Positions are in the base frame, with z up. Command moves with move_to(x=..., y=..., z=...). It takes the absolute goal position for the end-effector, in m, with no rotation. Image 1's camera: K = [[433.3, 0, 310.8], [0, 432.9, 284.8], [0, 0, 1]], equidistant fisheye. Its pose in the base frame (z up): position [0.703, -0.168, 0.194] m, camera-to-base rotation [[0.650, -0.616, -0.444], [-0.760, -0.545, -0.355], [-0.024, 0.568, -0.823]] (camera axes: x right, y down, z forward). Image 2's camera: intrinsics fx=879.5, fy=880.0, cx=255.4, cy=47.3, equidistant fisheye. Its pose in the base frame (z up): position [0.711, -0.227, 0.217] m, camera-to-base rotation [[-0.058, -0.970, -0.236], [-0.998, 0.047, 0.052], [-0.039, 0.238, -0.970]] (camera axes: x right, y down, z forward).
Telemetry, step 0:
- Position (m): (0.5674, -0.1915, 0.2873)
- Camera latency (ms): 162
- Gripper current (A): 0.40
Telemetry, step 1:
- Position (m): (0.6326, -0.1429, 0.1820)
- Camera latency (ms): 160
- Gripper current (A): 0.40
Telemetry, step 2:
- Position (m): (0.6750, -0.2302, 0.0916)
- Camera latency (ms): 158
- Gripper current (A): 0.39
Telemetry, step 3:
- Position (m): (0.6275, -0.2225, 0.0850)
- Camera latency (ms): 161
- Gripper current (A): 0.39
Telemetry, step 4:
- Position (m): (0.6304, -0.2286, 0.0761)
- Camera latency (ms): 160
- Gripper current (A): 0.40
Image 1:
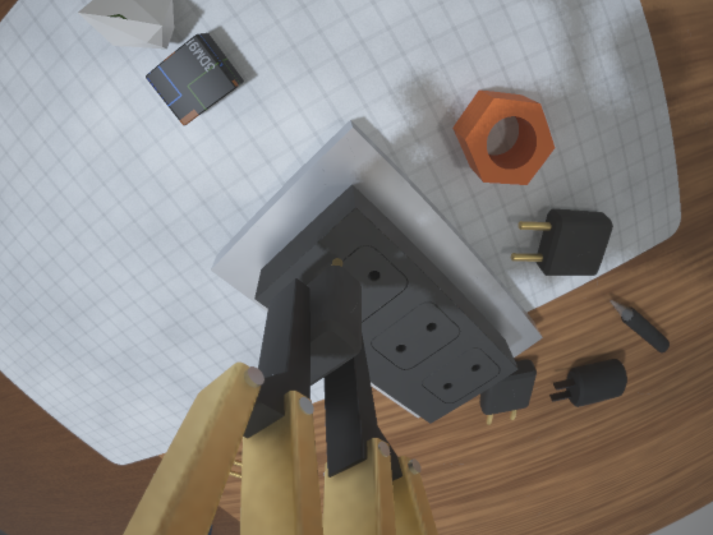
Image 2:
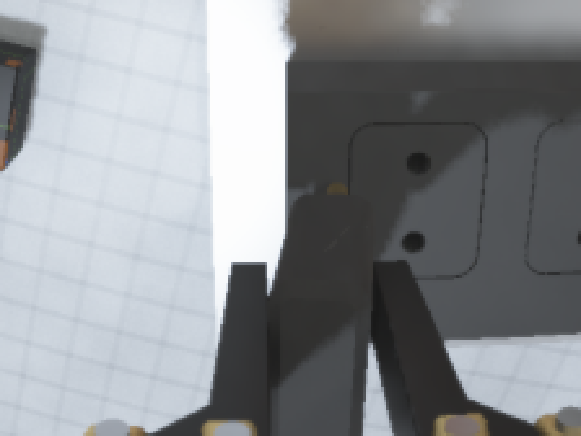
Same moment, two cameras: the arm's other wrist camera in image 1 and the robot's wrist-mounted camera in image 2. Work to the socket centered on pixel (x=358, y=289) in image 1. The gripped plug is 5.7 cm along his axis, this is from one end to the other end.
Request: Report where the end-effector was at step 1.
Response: (0.6326, -0.1429, 0.1820)
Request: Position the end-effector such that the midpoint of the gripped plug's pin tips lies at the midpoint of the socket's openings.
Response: move_to(x=0.6344, y=-0.2465, z=0.0729)
